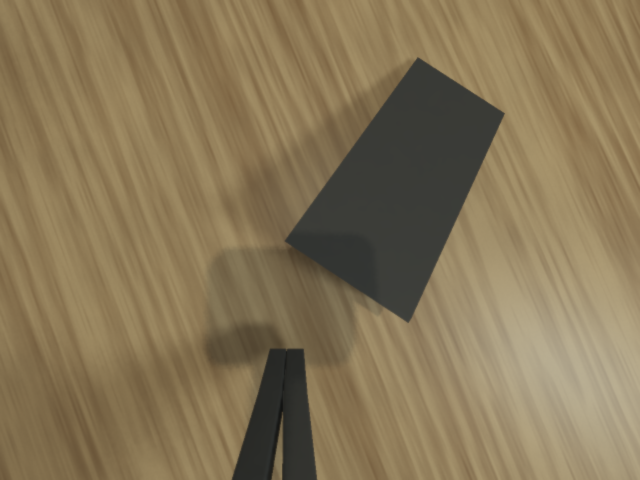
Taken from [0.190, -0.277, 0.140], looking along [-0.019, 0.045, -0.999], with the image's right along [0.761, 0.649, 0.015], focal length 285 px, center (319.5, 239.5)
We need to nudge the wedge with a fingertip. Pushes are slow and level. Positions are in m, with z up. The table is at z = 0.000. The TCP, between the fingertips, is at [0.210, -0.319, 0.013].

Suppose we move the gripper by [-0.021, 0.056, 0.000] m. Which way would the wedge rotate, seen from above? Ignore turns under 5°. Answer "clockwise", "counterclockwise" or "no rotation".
clockwise

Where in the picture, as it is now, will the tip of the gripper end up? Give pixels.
[333, 228]

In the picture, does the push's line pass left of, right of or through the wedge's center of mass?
Left of it
